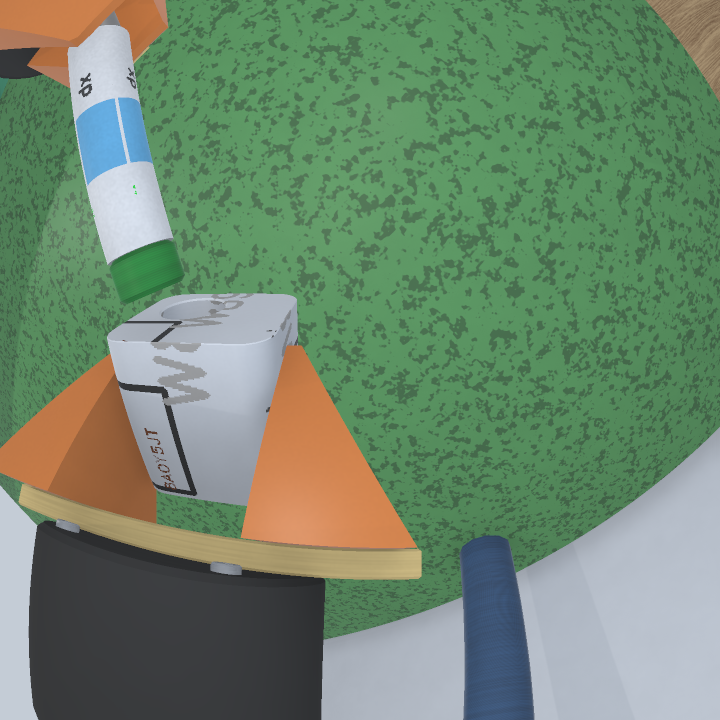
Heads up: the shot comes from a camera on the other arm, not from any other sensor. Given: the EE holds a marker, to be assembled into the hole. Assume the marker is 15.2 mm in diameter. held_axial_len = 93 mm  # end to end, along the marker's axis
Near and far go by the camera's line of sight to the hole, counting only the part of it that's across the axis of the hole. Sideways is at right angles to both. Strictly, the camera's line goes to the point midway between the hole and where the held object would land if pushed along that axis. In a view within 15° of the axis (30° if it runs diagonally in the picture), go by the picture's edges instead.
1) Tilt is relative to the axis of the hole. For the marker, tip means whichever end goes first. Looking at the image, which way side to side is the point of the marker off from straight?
Right

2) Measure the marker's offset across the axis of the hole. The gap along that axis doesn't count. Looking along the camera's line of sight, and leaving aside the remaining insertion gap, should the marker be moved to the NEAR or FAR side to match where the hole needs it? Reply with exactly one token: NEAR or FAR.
FAR

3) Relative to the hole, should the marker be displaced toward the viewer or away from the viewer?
Away from the viewer

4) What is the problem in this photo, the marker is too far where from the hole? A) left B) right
A

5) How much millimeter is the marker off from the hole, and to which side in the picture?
9 mm to the left

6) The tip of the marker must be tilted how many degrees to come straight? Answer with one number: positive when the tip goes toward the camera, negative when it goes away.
-11°

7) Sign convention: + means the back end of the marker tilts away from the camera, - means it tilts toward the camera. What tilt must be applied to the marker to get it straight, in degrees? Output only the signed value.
-11
